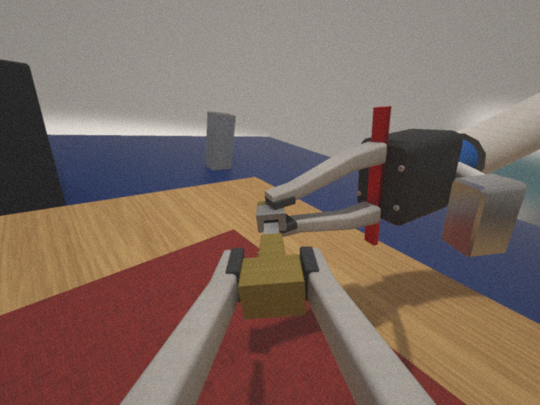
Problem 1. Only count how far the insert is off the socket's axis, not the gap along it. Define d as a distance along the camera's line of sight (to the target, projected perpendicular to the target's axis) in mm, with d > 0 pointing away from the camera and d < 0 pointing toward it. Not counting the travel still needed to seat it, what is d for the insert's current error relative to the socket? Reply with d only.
-3
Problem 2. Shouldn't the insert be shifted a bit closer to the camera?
No
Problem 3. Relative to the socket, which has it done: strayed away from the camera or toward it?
toward
